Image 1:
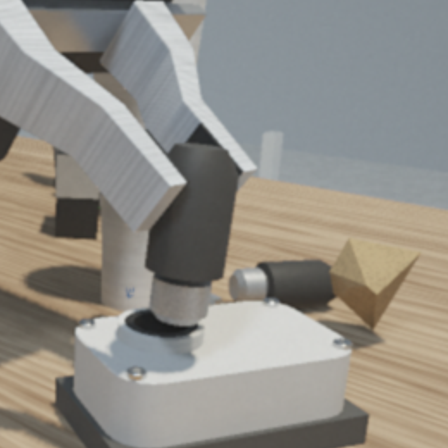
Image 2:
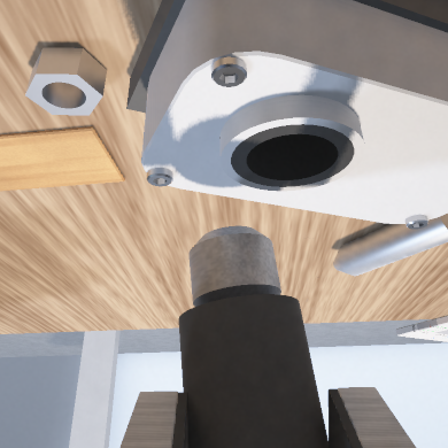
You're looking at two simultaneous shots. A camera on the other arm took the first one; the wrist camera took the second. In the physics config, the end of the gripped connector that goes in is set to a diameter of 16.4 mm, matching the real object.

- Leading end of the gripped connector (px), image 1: (176, 318)
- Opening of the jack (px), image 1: (160, 322)
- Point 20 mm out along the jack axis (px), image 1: (165, 260)
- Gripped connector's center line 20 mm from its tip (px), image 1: (186, 249)
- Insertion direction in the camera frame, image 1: [-0.02, 0.96, 0.28]
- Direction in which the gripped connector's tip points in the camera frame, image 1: [-0.10, 0.97, 0.22]
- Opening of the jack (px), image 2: (291, 158)
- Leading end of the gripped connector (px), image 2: (229, 237)
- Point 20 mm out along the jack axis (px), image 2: (305, 268)
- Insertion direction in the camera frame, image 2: [-0.02, -0.80, 0.60]
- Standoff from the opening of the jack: 9 mm
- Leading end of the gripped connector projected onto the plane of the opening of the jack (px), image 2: (227, 195)
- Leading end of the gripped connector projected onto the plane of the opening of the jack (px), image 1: (174, 348)
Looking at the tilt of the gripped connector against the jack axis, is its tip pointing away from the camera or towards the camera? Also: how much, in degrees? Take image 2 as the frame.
1 degree towards
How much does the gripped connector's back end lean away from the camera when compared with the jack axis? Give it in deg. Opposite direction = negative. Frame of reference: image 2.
1
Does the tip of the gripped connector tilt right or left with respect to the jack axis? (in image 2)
Left
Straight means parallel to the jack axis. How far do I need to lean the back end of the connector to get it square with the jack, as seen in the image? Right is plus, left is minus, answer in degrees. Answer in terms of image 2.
-6°
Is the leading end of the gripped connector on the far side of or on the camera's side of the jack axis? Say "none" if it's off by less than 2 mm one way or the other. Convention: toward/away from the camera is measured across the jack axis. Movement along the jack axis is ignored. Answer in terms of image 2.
Far side
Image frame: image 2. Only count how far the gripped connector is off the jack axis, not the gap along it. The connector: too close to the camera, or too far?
Too far
